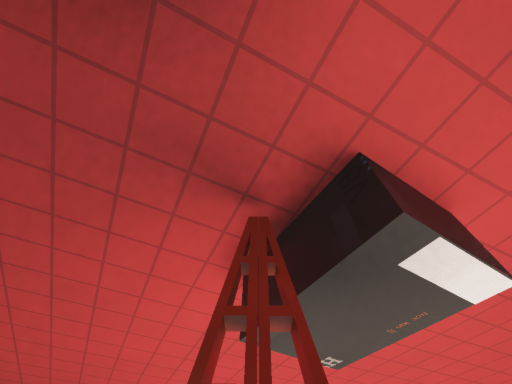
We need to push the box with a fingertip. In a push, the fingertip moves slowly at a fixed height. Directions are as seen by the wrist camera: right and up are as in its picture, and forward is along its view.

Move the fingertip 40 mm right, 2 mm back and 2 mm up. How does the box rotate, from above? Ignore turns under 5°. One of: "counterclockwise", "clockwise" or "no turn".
clockwise
